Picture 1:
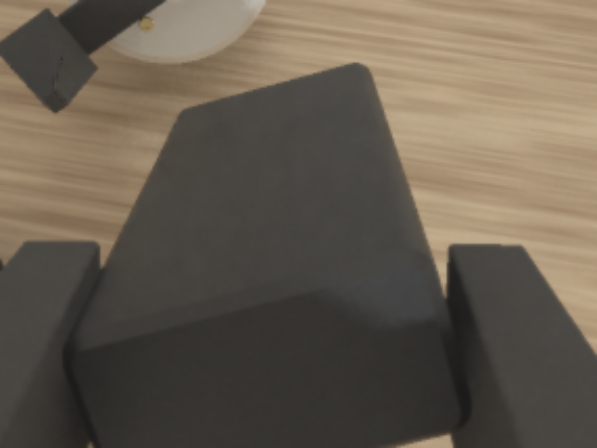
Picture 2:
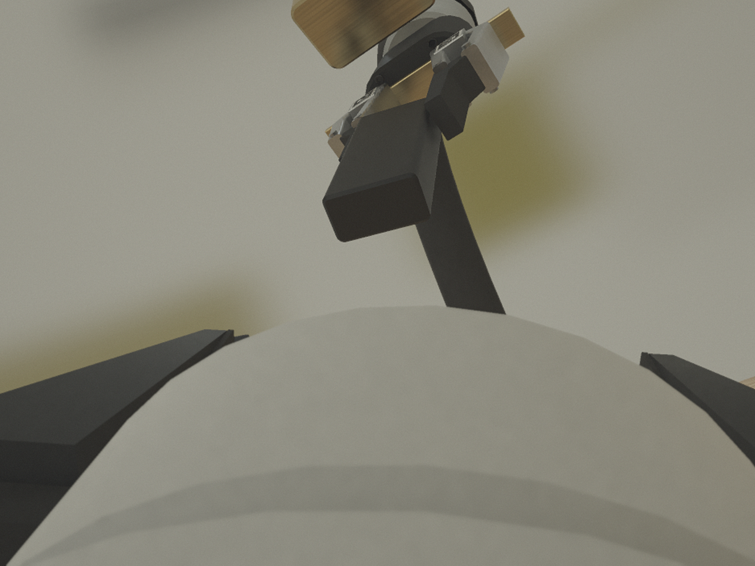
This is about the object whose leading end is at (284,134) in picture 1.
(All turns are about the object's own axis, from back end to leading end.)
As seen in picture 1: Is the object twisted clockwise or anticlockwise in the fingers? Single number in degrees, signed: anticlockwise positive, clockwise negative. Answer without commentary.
+16

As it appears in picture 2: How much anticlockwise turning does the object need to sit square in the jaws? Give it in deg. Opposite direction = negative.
+16

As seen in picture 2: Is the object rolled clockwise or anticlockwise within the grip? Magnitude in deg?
clockwise, 16°

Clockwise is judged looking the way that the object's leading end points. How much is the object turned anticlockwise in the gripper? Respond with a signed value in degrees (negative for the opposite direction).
+16
